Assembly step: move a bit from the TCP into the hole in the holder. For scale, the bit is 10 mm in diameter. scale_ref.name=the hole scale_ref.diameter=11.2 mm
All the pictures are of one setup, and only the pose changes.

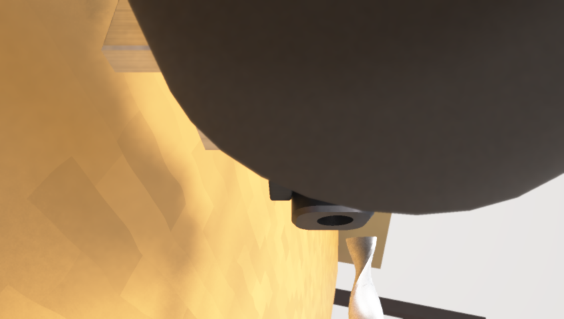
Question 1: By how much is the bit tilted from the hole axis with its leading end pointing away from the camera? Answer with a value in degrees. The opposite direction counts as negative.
-2.5

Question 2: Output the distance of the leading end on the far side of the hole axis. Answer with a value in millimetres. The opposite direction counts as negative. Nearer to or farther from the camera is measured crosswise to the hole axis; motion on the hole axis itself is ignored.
+7

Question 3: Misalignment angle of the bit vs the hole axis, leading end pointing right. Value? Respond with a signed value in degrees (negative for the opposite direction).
+2.4

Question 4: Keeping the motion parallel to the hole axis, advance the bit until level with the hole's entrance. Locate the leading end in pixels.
(359, 226)

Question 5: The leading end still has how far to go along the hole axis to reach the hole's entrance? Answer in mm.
4 mm

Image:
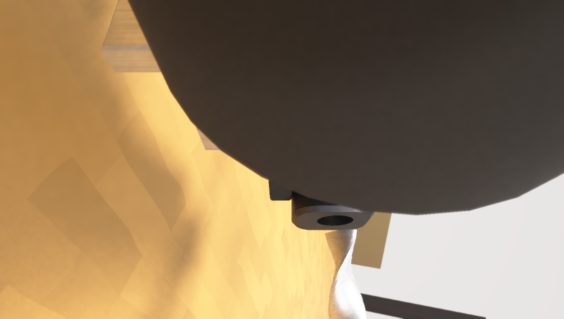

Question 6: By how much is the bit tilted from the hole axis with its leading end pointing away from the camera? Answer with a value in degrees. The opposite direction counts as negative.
0.0

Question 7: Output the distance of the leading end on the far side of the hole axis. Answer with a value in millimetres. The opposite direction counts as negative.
-1

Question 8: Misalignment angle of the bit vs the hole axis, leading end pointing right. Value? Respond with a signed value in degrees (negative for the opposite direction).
0.0

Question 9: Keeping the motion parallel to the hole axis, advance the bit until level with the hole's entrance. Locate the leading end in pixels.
(339, 219)

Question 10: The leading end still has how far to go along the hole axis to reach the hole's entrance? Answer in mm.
4 mm
